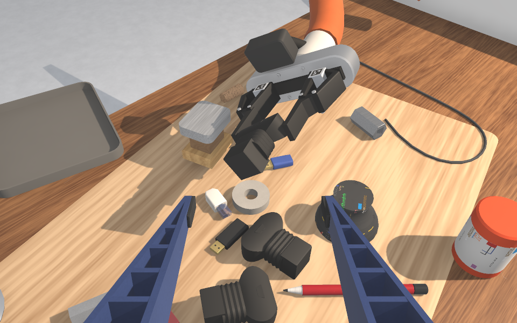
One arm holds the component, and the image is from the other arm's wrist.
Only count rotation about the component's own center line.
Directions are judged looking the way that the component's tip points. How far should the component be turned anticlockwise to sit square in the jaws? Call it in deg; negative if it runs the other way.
12
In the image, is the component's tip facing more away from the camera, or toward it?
Toward
